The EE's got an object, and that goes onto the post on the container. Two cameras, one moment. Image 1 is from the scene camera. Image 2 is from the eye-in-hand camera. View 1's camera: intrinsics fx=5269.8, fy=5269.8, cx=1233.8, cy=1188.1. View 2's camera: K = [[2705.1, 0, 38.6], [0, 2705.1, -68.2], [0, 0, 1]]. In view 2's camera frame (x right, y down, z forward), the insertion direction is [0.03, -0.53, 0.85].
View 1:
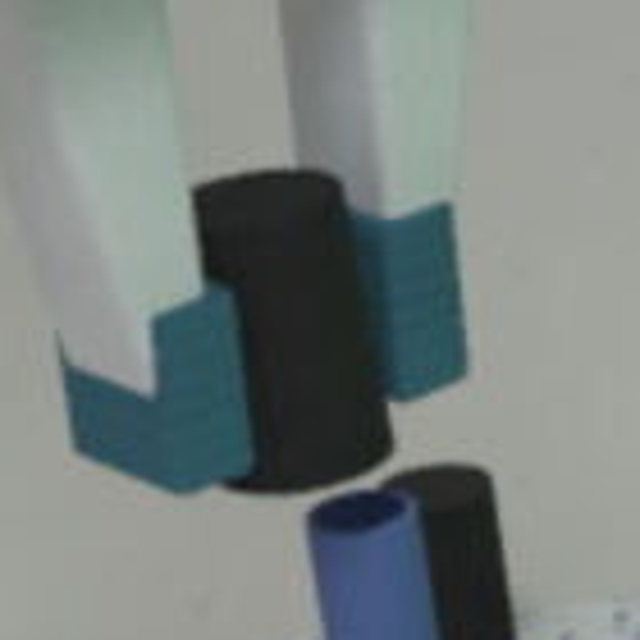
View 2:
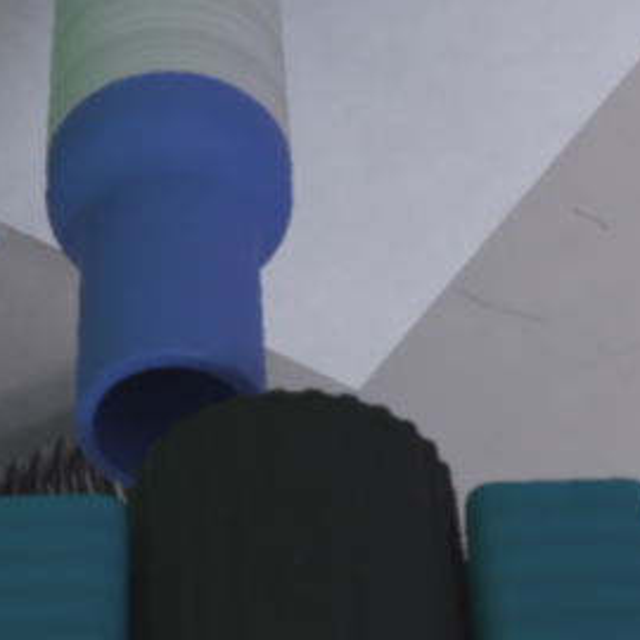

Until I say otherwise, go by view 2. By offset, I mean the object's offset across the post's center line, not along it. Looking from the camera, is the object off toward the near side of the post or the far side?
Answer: Near side
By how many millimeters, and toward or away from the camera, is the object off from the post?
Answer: 1.3 mm toward the camera.
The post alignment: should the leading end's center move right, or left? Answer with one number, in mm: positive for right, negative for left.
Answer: -6.4
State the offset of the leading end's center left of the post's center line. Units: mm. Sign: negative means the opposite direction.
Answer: -6.4
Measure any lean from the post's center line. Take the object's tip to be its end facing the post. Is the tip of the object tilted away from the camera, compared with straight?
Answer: No
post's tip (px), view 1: [360, 510]
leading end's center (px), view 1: [304, 461]
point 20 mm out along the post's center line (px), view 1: [328, 318]
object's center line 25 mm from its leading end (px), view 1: [252, 212]
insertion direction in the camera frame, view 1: [0.06, 0.85, 0.52]
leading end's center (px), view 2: [290, 505]
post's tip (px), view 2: [171, 426]
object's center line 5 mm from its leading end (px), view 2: [295, 577]
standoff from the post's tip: 7.8 mm
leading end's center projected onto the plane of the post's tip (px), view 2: [284, 407]
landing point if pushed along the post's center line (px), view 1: [317, 536]
